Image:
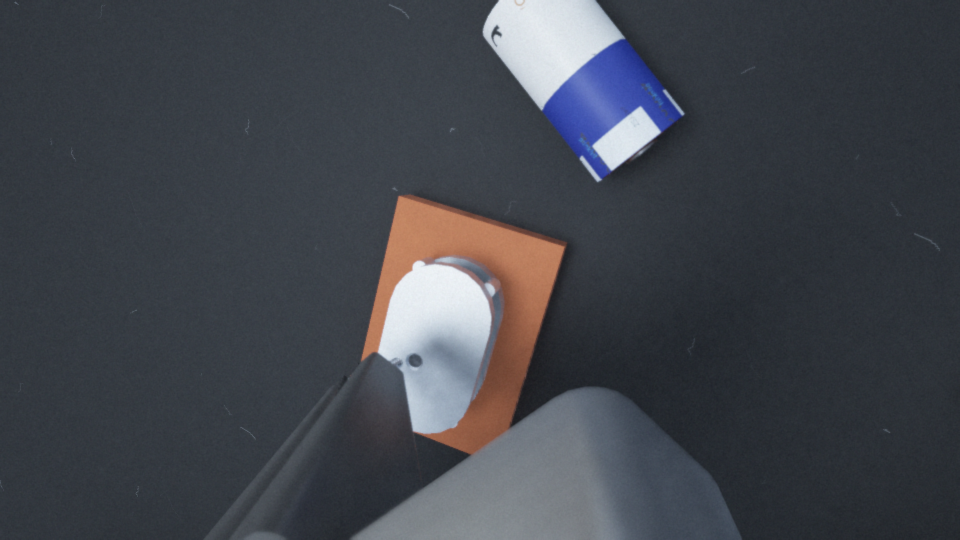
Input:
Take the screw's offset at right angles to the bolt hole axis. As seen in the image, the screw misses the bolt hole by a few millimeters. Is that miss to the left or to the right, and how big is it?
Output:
To the left, 2.2 mm
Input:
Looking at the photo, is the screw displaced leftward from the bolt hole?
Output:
Yes
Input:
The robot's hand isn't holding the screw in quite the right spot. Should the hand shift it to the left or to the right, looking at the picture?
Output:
It should shift it to the right.
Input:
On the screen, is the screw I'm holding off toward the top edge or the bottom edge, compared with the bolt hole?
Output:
top
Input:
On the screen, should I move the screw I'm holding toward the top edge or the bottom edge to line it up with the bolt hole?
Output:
bottom
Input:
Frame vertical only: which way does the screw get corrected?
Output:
Toward the bottom
